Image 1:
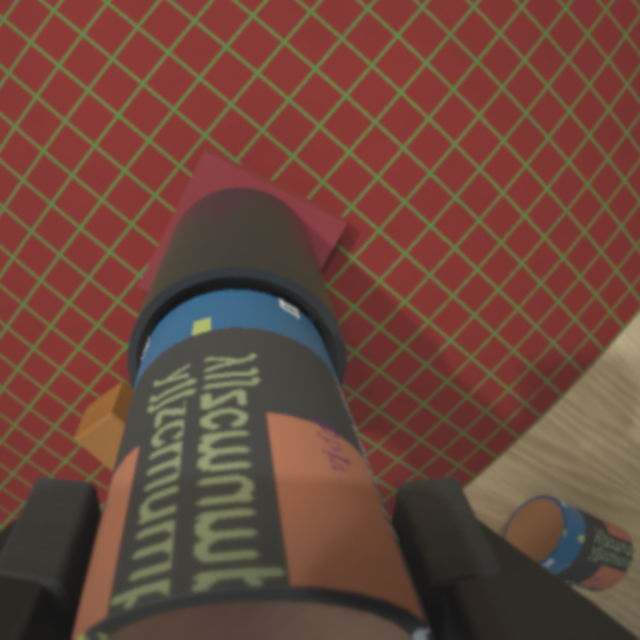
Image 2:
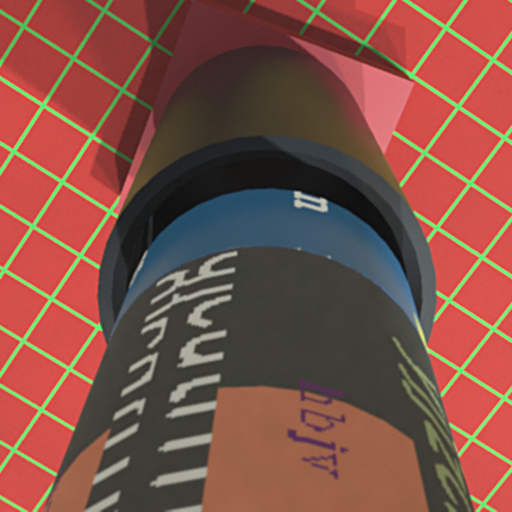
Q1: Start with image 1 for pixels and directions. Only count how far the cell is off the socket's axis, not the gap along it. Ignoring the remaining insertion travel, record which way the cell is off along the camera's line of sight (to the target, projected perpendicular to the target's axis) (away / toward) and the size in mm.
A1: Toward, 1.0 mm
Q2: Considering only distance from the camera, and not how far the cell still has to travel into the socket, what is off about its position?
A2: It is too close to the camera
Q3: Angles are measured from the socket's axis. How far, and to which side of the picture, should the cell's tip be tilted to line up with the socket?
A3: 2° to the right
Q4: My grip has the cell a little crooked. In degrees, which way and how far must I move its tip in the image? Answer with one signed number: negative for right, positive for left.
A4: -2°
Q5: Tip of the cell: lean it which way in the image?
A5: Right
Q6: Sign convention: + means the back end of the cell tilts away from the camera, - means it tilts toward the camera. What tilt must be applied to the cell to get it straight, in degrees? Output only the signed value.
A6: +2
